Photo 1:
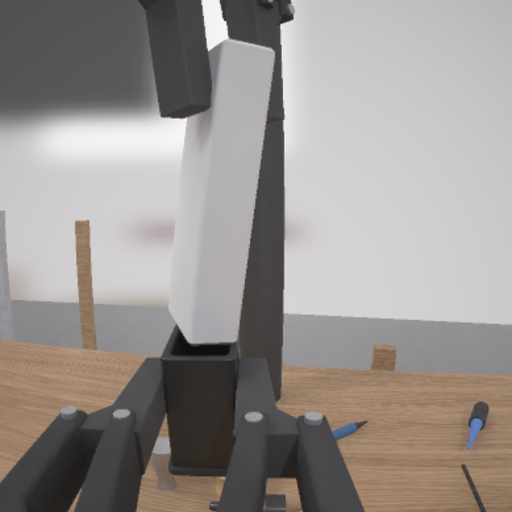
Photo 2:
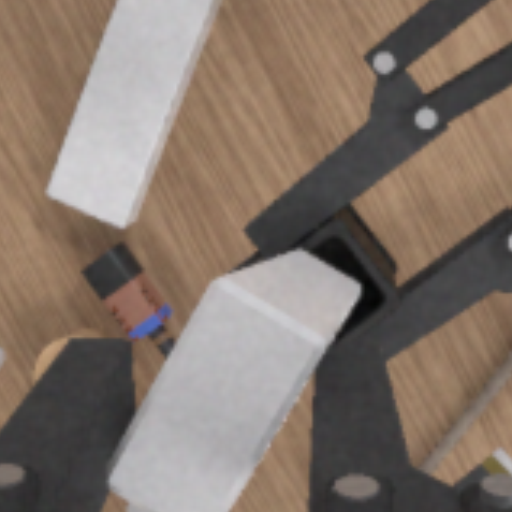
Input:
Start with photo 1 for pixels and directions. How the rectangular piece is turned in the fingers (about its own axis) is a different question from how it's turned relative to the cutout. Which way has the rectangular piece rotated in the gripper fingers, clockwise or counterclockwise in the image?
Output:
Clockwise

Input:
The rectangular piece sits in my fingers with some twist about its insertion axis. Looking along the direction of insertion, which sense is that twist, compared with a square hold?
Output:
Clockwise

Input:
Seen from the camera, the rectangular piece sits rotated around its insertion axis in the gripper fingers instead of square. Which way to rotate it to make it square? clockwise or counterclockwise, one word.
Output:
counterclockwise

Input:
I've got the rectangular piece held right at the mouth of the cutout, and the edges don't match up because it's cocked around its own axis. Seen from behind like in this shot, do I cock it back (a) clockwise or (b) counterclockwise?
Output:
a

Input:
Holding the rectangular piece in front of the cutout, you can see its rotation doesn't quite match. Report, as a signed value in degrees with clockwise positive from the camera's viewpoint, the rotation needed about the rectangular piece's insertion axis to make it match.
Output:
+22 degrees

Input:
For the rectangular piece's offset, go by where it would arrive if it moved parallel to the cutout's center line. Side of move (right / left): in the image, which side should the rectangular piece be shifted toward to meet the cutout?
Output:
Right

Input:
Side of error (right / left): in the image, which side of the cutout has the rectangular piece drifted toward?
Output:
Left

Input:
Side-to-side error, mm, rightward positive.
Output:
-1 mm

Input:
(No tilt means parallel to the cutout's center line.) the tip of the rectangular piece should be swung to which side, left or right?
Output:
right

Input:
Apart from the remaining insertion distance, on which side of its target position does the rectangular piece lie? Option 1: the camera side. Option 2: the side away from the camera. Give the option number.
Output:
2

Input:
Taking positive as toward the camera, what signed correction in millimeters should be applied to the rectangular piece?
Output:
+3 mm

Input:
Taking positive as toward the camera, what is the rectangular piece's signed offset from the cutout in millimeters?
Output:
-3 mm
